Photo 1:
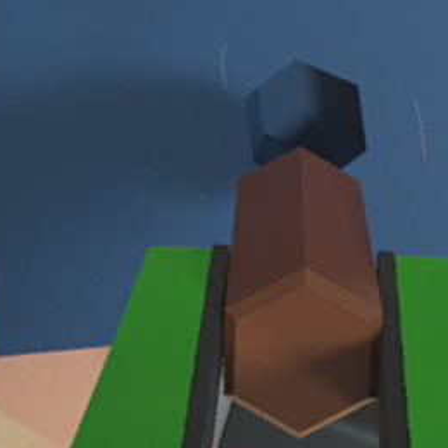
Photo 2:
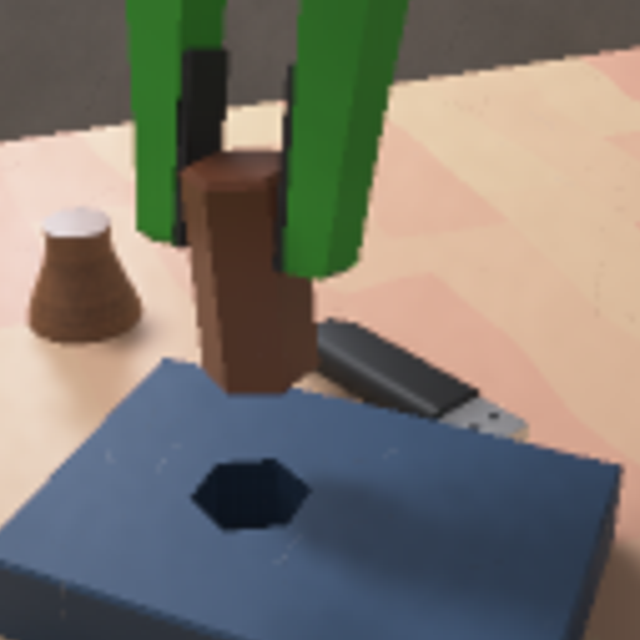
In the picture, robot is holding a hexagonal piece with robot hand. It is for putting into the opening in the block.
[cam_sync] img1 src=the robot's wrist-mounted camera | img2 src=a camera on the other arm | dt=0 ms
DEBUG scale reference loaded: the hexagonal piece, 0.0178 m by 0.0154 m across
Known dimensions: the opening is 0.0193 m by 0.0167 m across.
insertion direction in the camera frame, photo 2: [0.01, 0.89, 0.46]
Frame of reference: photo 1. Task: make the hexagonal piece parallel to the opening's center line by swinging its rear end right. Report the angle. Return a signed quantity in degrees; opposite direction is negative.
-6
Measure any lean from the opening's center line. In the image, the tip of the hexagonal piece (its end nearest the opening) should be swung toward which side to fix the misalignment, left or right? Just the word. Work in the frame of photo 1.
right
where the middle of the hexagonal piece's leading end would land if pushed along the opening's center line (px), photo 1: (309, 157)
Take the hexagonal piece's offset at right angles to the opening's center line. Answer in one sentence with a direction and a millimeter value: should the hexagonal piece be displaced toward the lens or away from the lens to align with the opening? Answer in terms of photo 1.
It should be displaced 5 mm toward the lens.
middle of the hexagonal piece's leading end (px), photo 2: (261, 373)
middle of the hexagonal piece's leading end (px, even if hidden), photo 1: (297, 210)
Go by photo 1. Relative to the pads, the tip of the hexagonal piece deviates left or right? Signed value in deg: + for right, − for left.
-2
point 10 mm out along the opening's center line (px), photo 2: (249, 441)
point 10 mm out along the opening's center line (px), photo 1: (299, 148)
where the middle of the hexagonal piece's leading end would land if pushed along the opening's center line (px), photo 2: (263, 475)
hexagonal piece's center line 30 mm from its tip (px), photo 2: (243, 188)
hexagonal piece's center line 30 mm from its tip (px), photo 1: (301, 339)
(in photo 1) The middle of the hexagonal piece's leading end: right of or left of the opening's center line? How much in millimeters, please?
right, 2 mm
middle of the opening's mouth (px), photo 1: (305, 124)
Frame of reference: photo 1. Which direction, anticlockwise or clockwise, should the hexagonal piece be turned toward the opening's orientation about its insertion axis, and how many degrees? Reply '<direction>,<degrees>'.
anticlockwise,10
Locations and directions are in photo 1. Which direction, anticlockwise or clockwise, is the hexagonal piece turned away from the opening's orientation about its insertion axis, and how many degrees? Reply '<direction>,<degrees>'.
clockwise,10
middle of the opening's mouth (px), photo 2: (250, 493)
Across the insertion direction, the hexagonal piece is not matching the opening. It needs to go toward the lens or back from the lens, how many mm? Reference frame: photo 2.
Toward the lens, 4 mm.
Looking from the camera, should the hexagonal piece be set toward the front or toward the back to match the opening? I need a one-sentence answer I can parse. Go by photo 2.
It should be set toward the front.
